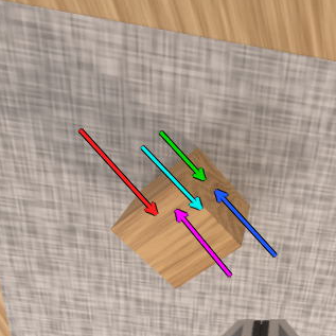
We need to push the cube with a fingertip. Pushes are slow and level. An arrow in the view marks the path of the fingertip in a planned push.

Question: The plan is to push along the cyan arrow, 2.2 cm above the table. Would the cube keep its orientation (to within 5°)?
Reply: No.
